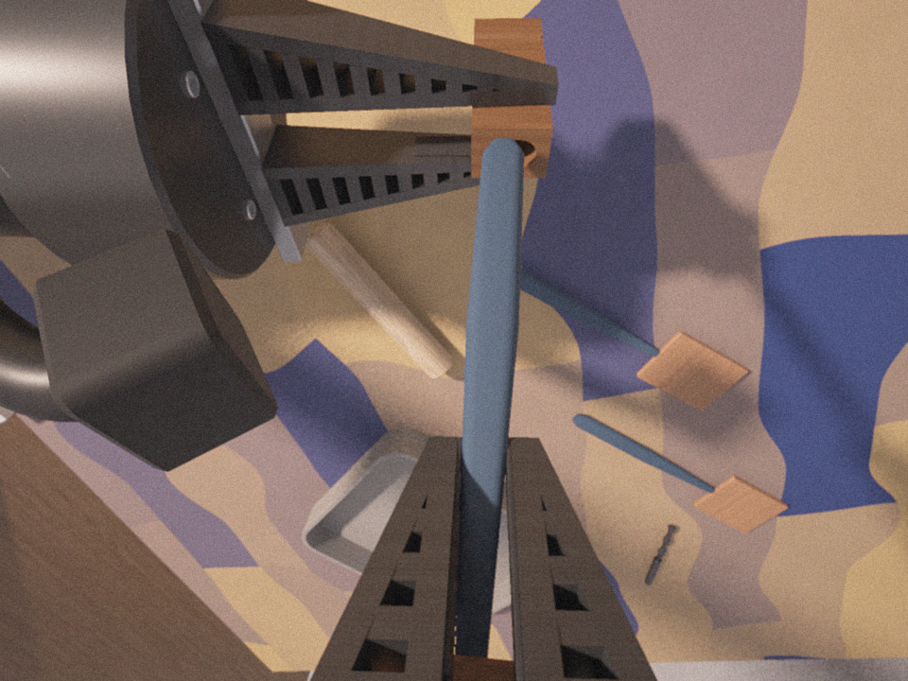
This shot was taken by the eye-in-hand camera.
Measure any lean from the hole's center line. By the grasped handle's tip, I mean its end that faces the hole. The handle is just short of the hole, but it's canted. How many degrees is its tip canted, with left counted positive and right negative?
-3°

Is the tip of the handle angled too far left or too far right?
Too far right

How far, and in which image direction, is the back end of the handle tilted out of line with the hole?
3° to the left

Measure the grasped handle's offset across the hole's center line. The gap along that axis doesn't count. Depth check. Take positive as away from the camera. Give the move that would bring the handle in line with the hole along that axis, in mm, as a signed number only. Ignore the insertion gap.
+5.3

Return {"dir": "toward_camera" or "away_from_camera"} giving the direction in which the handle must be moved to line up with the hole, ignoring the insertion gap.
{"dir": "away_from_camera"}

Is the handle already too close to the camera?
Yes

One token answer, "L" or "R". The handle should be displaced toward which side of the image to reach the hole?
R
